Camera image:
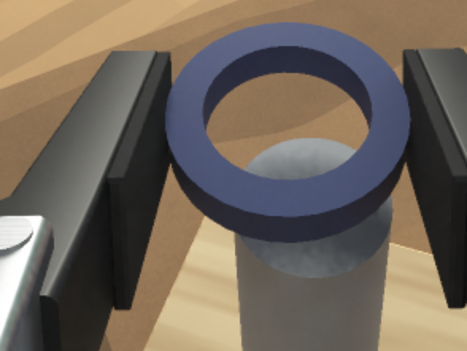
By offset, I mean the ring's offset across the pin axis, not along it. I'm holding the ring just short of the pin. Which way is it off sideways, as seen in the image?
Left.
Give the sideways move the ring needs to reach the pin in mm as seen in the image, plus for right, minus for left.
+3 mm
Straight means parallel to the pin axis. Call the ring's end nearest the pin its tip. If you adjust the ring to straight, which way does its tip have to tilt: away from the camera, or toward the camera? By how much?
Toward the camera, 2 degrees
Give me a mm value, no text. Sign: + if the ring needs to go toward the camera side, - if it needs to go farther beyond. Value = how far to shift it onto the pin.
6
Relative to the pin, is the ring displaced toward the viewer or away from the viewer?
Away from the viewer
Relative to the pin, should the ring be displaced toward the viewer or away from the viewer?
Toward the viewer
